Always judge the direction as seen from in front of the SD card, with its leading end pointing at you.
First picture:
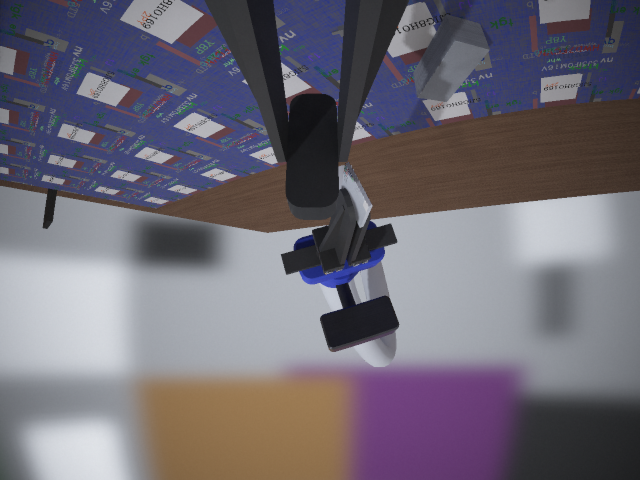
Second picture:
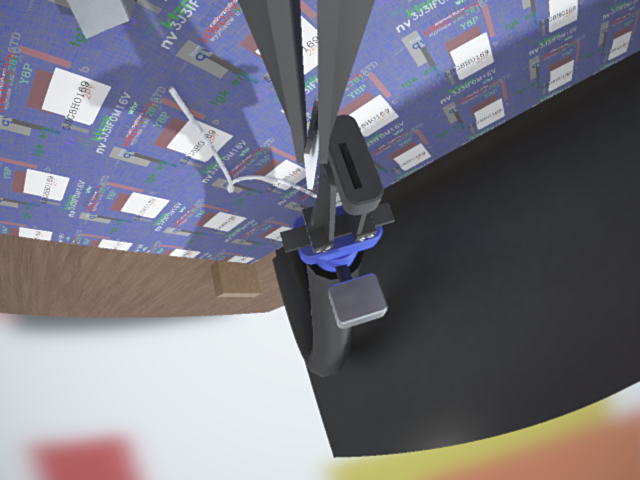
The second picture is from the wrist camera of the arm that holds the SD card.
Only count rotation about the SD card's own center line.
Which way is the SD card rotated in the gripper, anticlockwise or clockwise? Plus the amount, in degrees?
8 degrees anticlockwise
